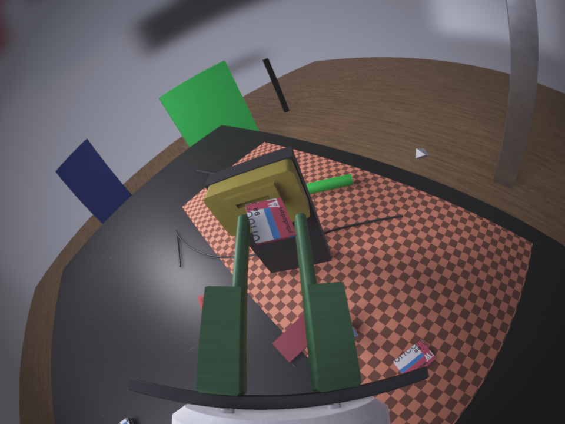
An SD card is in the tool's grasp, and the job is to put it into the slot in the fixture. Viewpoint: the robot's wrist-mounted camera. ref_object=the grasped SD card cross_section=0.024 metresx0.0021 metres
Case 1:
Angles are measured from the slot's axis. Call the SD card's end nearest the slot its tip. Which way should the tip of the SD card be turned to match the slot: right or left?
Right

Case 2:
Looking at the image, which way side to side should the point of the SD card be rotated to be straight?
Right

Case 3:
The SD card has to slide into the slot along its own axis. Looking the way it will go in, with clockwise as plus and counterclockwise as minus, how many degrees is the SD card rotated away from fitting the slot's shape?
+21.1°

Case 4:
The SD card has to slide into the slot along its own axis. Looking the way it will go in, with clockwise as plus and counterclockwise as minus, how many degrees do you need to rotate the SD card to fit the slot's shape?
-21.1°

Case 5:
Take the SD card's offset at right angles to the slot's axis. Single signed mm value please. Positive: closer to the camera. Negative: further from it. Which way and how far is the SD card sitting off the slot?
10

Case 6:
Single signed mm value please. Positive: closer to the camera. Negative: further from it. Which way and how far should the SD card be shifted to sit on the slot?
-10

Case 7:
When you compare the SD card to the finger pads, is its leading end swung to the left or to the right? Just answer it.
Left
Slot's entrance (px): [252, 202]
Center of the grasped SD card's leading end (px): [263, 201]
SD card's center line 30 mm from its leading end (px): [275, 237]
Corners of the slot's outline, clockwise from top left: [235, 205], [268, 195], [270, 199], [238, 208]
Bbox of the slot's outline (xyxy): [235, 195, 270, 208]
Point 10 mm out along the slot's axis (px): [251, 211]
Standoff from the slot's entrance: 10 mm
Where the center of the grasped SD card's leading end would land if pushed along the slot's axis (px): [264, 192]
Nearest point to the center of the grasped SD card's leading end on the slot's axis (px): [251, 211]
